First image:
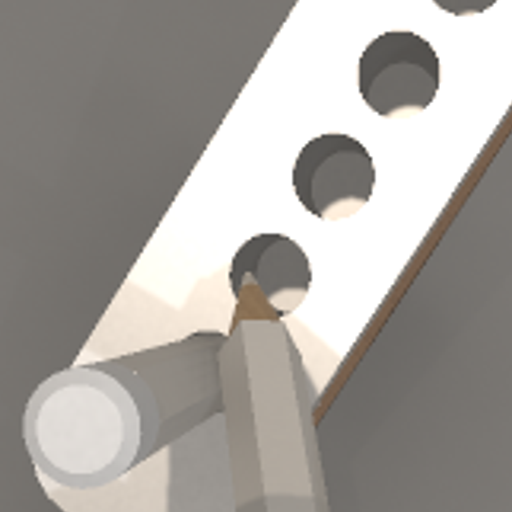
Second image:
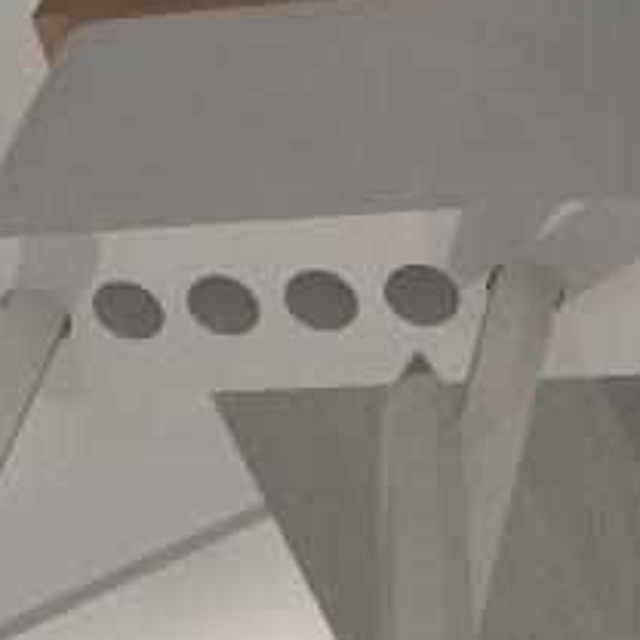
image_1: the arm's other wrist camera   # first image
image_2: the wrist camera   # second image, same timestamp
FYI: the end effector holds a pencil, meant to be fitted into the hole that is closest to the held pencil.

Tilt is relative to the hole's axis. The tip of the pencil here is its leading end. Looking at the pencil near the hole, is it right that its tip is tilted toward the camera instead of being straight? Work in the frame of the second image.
No

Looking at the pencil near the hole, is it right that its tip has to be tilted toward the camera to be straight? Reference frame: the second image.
Yes

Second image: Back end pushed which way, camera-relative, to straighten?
Away from the camera.

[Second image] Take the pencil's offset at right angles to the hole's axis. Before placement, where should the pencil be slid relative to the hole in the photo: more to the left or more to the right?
It should be slid more to the left.

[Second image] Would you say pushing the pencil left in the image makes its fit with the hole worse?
No

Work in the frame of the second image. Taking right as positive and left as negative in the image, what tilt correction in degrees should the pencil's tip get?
5.4°

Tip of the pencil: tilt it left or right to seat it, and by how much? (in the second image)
Right by 5.4°

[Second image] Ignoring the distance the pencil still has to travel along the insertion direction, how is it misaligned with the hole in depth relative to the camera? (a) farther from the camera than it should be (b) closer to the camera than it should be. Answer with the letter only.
a

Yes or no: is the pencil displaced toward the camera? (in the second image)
No
